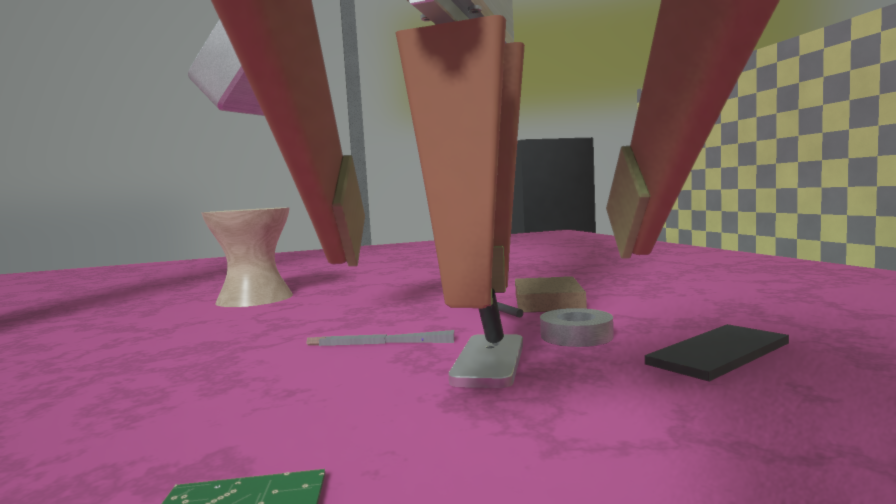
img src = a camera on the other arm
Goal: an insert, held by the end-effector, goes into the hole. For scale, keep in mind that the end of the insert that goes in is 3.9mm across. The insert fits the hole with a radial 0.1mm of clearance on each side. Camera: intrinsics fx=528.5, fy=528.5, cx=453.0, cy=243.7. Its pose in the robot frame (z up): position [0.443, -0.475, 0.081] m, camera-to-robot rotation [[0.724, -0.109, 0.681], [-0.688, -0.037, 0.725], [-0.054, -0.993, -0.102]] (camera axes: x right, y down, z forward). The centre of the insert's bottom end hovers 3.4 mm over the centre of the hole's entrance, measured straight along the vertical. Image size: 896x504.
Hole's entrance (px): (490, 347)
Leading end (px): (496, 342)
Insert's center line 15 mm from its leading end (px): (491, 321)
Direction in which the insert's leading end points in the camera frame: [0.20, 0.77, 0.61]
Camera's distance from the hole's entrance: 26.0 cm
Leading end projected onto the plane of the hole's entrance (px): (496, 349)

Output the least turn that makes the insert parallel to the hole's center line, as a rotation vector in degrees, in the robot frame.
[-17, 29, 0]

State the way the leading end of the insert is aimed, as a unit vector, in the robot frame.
[0.48, 0.28, -0.83]

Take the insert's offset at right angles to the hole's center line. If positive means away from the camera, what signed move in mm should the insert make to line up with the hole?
+4.9 mm

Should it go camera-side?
No.

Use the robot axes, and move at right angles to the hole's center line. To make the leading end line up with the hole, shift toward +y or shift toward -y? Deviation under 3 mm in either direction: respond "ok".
+y

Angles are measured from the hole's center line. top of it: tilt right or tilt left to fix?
right

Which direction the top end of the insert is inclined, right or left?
It is inclined to the left.

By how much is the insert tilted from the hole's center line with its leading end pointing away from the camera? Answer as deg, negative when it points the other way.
33

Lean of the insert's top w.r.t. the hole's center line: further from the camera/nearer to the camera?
Nearer

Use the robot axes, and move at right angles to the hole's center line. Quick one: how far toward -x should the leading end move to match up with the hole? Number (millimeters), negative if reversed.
-1.6

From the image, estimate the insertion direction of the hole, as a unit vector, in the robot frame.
[0.00, 0.00, -1.00]
